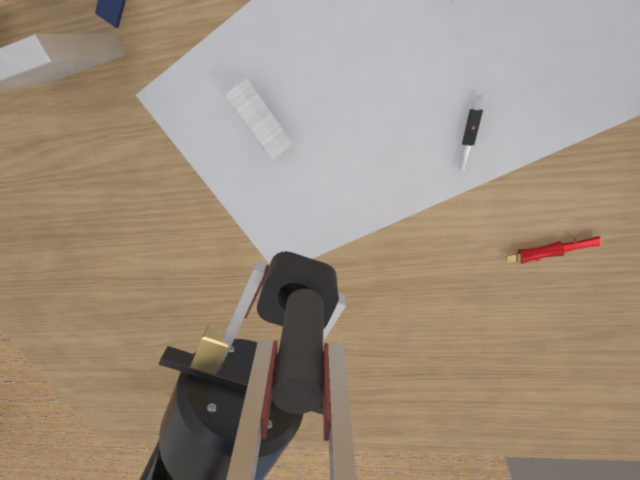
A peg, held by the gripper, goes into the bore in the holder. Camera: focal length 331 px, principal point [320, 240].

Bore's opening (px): [294, 297]
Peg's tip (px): [305, 304]
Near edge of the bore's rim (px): [296, 282]
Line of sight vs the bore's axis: 35 degrees
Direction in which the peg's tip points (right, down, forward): [0.01, -0.43, 0.90]
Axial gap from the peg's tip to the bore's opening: 6.0 mm
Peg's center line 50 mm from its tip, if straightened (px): [300, 395]
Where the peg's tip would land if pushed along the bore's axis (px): [305, 296]

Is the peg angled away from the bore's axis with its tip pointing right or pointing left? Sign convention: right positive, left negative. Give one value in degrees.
1

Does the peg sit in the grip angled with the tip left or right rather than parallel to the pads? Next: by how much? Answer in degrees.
Right, 1 degree

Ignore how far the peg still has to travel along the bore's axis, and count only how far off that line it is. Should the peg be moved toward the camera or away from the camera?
away from the camera

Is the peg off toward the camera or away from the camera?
toward the camera

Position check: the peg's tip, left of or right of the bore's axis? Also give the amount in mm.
Right, 5.1 mm

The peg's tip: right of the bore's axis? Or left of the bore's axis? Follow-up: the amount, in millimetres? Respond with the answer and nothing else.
Right, 5.1 mm
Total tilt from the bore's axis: 1 degree
